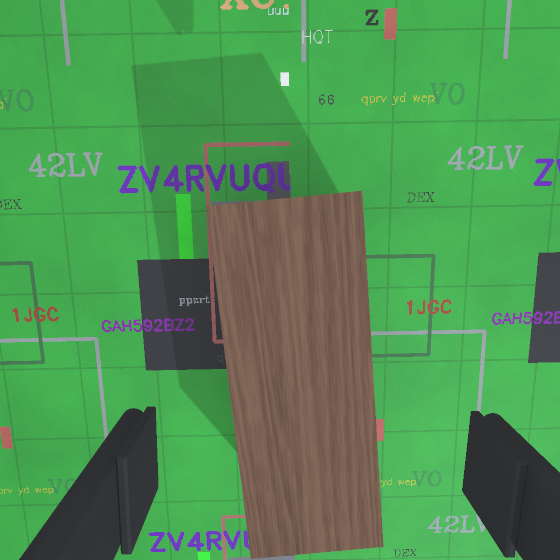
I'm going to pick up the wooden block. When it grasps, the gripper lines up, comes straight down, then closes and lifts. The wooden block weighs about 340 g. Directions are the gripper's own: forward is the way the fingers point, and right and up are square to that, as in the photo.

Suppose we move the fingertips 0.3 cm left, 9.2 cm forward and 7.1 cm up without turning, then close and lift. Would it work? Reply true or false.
false

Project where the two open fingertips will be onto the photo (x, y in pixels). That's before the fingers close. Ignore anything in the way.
[203, 170] and [379, 174]
